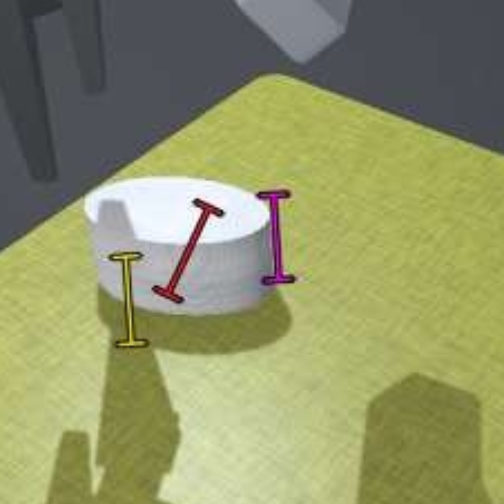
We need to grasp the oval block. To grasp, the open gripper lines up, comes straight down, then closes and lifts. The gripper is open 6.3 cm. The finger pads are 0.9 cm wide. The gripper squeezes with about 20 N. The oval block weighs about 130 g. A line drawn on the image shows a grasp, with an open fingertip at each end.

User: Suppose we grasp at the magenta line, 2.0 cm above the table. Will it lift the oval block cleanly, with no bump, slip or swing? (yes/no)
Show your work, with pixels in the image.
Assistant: Open fingertips: (273, 194) and (278, 279)
Way in: clear.
The fingers overlap it by 2.3 cm from their tips.
They only catch its edge, so the first finger pushes it aside.
Answer: no
